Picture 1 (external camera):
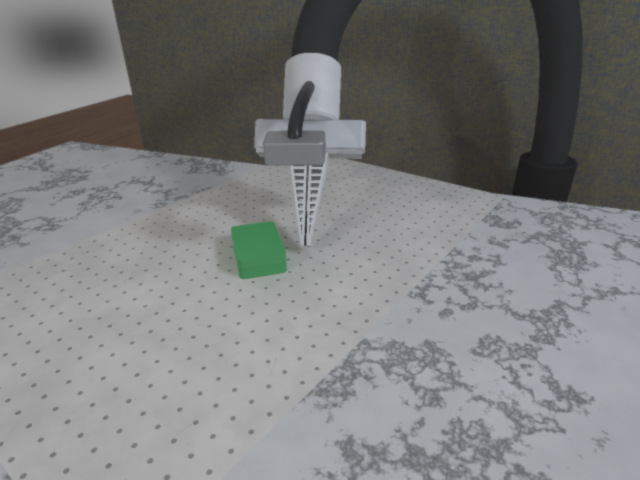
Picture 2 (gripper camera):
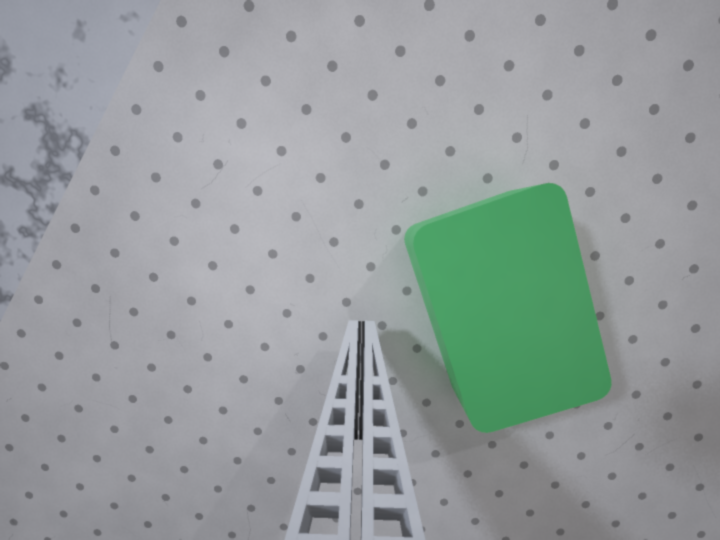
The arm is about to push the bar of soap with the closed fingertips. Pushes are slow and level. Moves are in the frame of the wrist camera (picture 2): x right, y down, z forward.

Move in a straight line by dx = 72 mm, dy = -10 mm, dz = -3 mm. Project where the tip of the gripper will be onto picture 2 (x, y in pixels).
[542, 302]

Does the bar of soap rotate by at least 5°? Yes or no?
No
